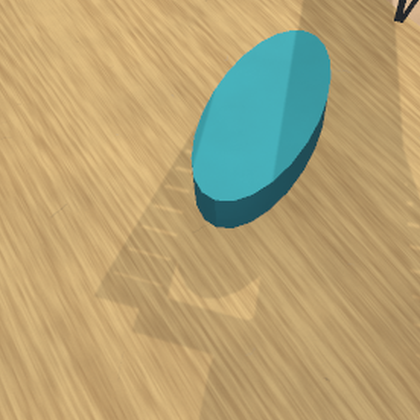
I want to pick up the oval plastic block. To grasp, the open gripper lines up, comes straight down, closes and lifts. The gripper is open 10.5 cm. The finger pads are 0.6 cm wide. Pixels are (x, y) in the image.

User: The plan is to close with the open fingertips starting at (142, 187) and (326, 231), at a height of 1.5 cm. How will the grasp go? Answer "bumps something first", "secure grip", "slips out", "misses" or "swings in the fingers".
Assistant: slips out
